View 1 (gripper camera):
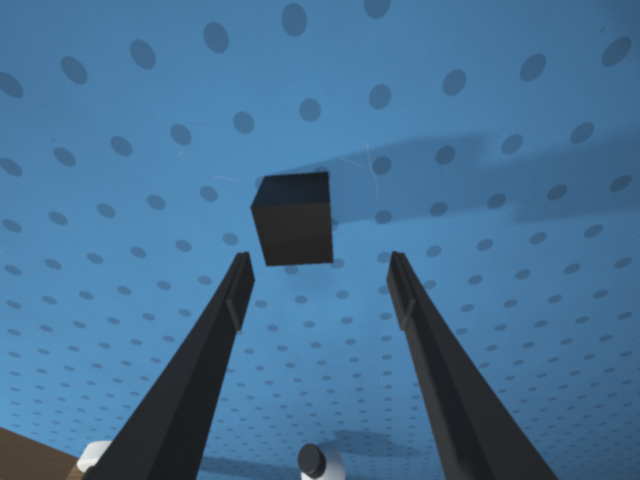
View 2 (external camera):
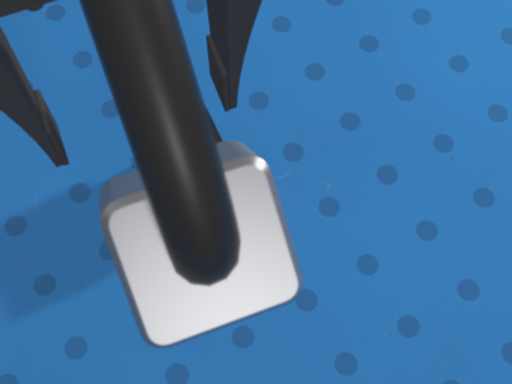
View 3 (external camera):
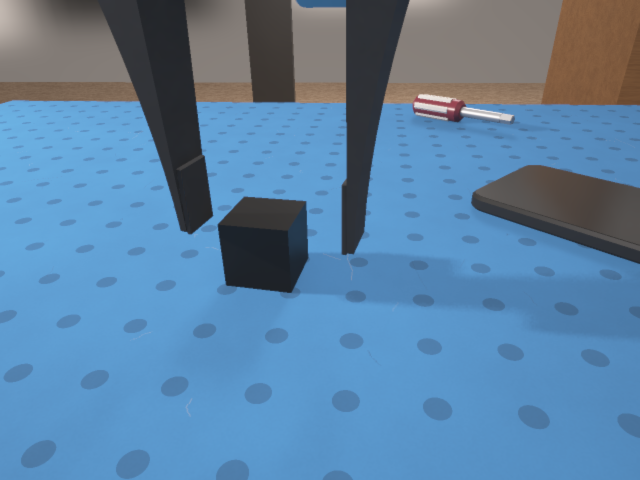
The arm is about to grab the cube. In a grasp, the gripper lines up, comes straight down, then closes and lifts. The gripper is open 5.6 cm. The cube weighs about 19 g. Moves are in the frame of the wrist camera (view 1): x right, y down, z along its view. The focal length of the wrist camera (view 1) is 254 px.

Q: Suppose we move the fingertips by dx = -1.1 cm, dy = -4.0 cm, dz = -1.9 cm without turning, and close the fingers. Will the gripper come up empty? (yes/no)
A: yes

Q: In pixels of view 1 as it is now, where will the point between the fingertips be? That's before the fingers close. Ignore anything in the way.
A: [288, 153]
